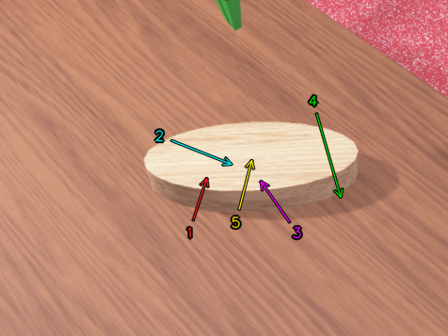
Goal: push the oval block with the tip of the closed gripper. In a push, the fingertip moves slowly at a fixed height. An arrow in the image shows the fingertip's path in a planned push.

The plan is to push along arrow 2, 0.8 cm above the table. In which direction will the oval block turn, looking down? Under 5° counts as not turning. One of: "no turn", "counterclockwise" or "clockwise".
counterclockwise
